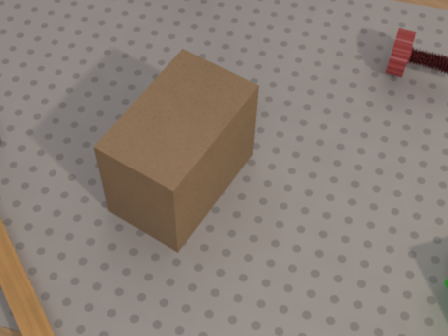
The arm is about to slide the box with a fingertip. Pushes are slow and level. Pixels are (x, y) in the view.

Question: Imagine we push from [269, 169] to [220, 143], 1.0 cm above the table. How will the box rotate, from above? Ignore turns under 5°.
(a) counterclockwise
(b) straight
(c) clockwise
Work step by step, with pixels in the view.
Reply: In the view, it goes mostly left.
The center of mass is at [180, 151]. Projected to the push's height, it's at [181, 175].
The push's line passes above the center of mass.
Pushing left, above the center of mass, turns it counterclockwise.
Answer: a
